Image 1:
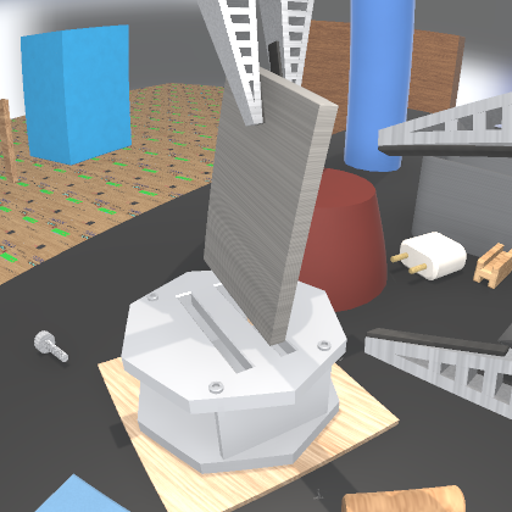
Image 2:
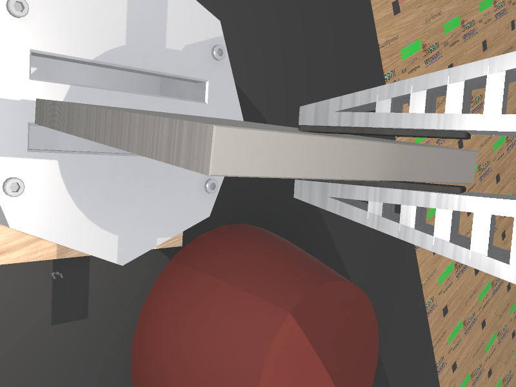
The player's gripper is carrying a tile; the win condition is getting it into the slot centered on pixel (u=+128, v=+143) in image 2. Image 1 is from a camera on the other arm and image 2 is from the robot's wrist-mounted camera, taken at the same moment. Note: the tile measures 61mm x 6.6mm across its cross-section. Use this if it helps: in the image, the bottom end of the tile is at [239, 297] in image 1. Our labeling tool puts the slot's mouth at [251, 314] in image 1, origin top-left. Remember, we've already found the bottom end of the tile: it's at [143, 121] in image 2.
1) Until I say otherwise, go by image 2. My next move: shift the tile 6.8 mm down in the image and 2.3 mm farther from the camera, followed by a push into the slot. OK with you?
Not yet. Swing the tile's rear end 4° up in the image and 8° farther from the camera, pivoting on its leading end. Then make that move, and push it straight in.
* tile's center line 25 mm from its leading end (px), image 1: [247, 245]
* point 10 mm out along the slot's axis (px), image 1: [251, 295]
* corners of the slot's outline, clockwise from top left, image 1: [215, 285], [227, 281], [296, 349], [281, 355]
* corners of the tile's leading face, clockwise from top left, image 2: [35, 98], [230, 119], [228, 139], [34, 123]
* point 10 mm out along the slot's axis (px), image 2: [145, 144]
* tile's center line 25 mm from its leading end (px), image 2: [183, 128]
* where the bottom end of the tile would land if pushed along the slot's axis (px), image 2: [121, 121]
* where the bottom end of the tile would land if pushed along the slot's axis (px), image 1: [240, 321]
